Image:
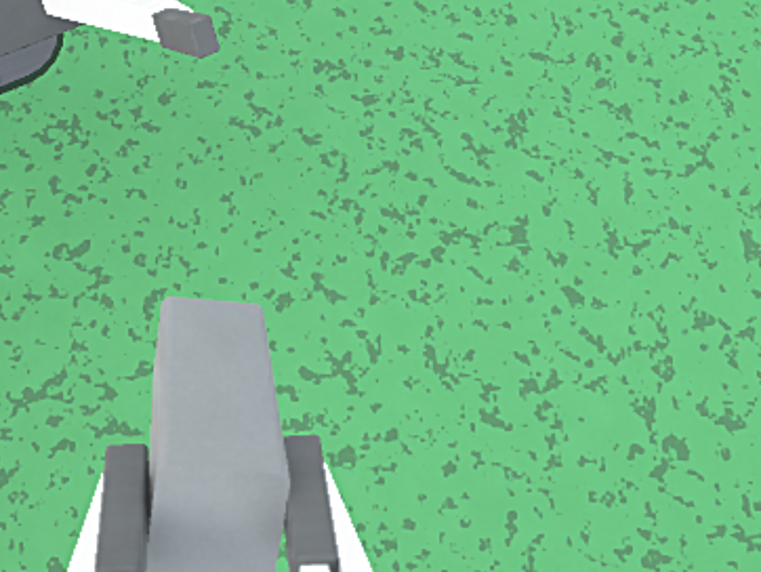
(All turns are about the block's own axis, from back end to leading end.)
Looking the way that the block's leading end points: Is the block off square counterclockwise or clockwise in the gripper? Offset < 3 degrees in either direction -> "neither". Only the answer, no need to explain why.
Clockwise
